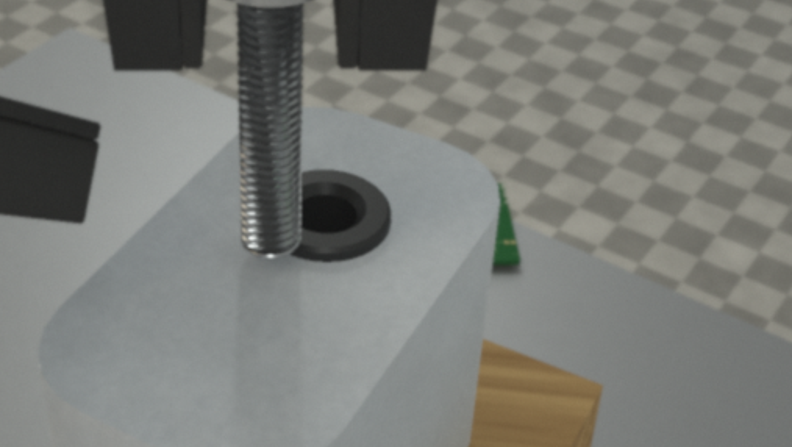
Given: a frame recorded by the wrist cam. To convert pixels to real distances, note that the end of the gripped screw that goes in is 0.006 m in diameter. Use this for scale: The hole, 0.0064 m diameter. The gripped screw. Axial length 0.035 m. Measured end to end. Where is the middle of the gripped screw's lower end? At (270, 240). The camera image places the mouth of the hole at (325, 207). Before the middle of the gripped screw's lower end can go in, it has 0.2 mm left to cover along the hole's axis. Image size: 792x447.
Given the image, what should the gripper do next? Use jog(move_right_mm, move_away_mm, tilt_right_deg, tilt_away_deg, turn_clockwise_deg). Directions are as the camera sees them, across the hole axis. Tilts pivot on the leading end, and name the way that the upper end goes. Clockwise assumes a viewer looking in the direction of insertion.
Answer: jog(5.4, 5.4, 0, 0, 0)
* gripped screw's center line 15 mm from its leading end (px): (270, 114)
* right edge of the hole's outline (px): (357, 207)
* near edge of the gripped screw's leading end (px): (269, 260)
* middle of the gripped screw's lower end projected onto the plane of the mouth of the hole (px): (270, 241)
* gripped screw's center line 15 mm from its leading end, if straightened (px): (270, 114)
